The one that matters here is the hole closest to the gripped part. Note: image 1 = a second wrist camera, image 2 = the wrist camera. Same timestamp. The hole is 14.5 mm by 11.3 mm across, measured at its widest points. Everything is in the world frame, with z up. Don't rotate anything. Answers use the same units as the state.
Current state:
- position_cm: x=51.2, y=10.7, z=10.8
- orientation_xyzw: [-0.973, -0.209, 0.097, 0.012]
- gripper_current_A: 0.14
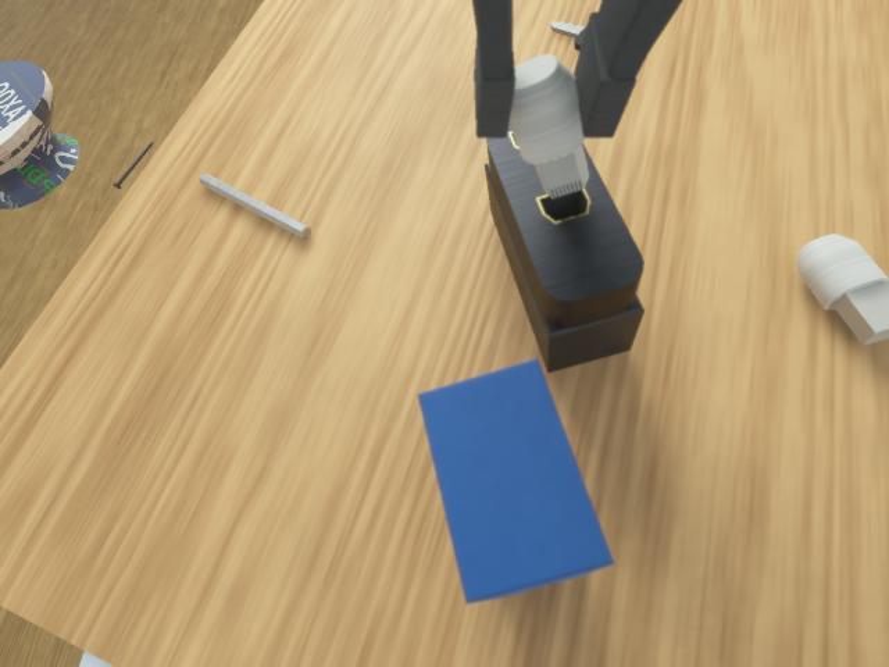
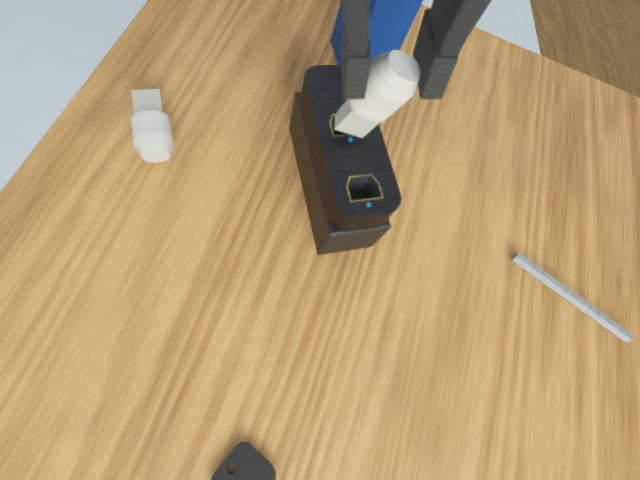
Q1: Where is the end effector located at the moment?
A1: x=51.2, y=10.7, z=10.8

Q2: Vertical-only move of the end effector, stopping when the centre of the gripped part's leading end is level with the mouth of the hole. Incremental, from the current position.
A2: x=0.0, y=0.0, z=-0.6

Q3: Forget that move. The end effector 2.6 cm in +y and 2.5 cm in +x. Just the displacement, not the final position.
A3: x=2.5, y=2.6, z=0.0
